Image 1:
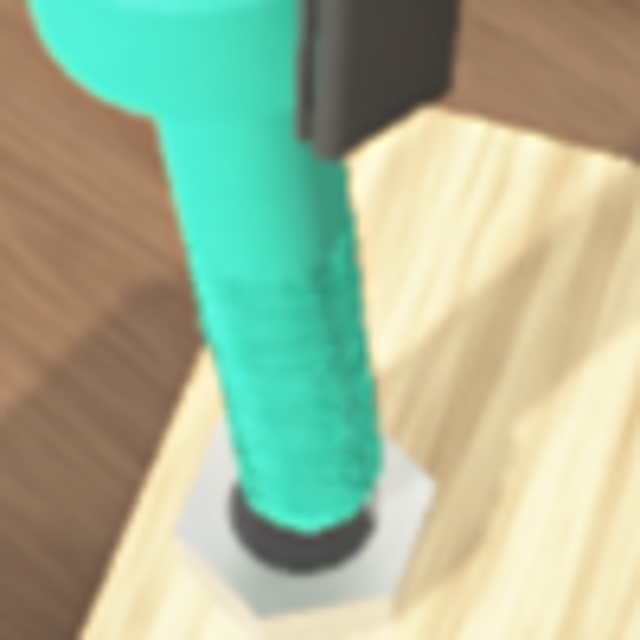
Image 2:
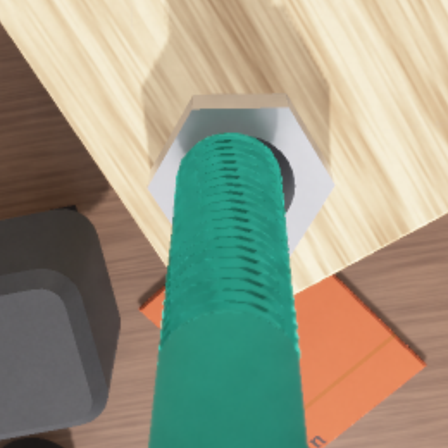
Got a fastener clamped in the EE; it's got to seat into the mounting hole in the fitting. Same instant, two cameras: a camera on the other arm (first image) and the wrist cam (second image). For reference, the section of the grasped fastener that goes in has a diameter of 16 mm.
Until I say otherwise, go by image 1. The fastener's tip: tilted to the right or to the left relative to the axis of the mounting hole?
Right
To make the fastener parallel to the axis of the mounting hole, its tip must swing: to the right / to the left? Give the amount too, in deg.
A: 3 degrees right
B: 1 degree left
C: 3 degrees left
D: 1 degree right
C
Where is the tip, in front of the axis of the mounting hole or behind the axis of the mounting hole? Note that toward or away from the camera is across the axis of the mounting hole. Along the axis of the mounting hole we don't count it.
Behind
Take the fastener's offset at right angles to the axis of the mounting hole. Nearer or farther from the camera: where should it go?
nearer
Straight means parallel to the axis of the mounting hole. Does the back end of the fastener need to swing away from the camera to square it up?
Yes
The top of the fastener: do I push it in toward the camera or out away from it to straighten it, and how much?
Out away from the camera, 2 degrees
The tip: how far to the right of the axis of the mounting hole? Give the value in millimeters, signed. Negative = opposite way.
0.9
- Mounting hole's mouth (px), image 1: (304, 507)
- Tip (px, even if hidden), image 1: (310, 464)
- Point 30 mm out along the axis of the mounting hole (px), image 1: (296, 363)
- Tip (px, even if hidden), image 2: (229, 179)
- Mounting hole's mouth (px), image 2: (241, 186)
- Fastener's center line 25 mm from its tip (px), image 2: (229, 257)
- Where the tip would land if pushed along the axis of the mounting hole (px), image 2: (229, 170)
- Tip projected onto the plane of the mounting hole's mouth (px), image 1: (311, 481)
